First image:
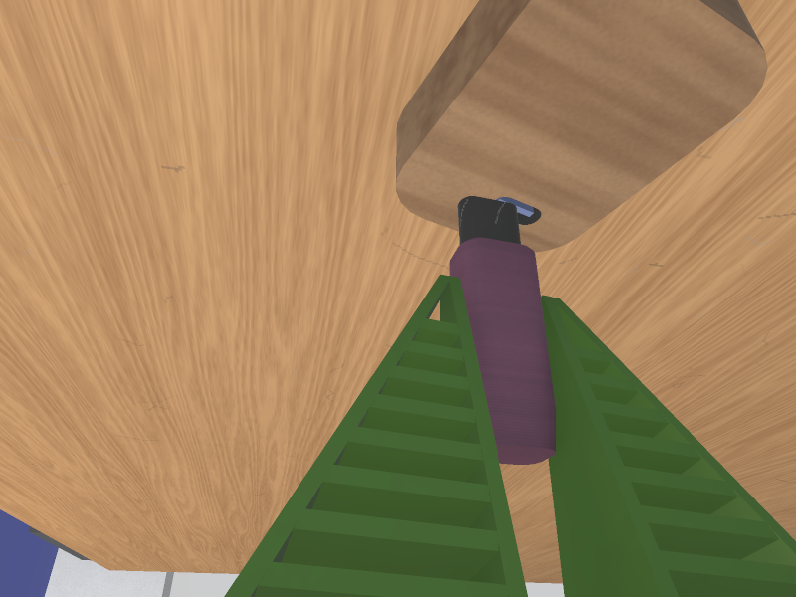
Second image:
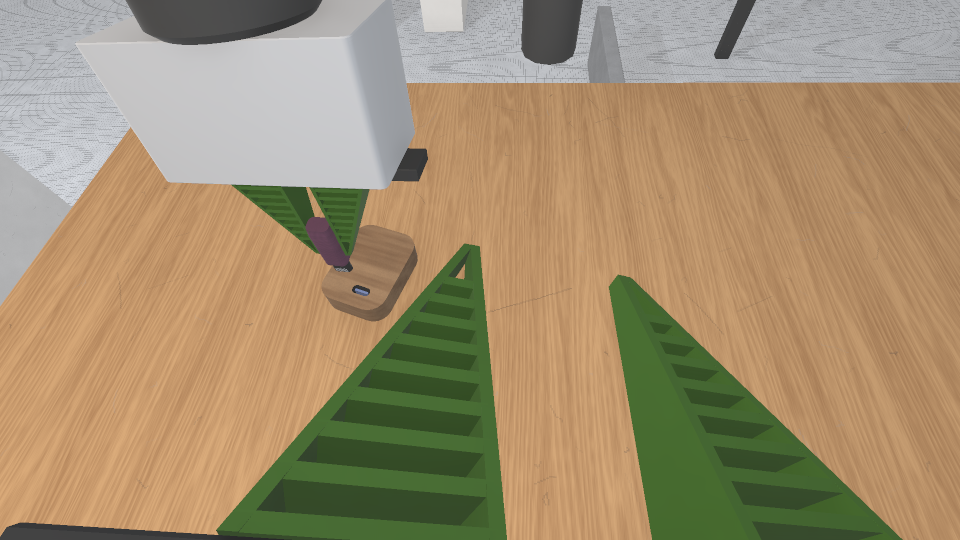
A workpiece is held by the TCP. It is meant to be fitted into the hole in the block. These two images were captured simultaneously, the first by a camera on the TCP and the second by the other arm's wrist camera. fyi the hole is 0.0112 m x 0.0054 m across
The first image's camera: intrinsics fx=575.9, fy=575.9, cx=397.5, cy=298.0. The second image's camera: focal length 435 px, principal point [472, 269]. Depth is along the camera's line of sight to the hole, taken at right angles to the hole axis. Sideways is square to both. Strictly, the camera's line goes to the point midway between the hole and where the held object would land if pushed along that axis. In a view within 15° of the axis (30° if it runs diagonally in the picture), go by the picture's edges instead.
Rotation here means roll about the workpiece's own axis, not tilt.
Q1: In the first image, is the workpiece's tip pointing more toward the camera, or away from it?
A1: away
